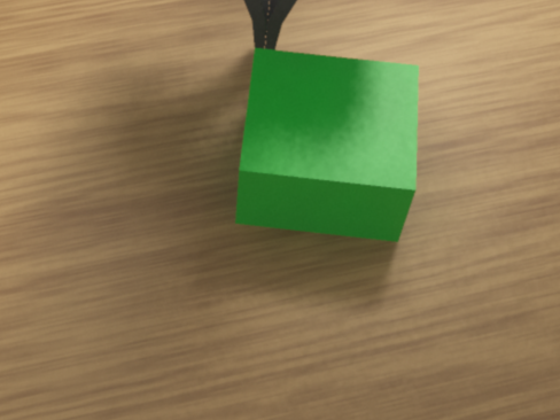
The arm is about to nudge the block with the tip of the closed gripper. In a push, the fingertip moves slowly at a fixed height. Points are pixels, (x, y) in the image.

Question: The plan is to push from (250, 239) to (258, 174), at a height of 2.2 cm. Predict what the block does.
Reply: It slides, and turns clockwise by about 15° (seen from above).
